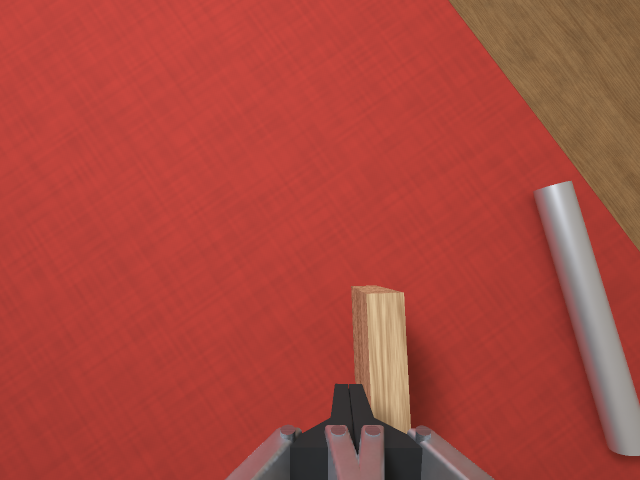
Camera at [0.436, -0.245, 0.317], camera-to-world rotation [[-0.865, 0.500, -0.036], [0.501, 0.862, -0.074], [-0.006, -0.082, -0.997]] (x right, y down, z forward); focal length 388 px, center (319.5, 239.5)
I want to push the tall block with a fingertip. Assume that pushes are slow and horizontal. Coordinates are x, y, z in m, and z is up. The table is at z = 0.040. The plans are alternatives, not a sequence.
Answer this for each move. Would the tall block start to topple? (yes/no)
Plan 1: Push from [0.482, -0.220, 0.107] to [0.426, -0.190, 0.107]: yes
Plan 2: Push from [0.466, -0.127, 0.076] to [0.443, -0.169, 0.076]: no
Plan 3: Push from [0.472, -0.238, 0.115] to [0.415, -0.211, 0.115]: yes
